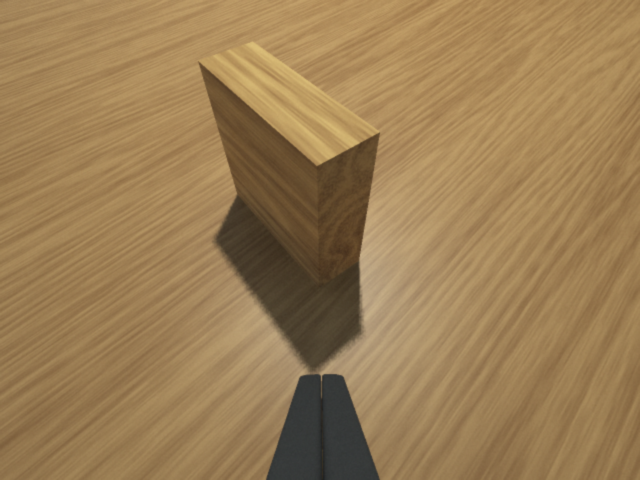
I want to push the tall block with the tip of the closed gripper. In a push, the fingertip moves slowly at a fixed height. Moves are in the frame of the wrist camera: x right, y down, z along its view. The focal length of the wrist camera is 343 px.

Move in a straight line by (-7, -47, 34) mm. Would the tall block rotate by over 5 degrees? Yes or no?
Yes
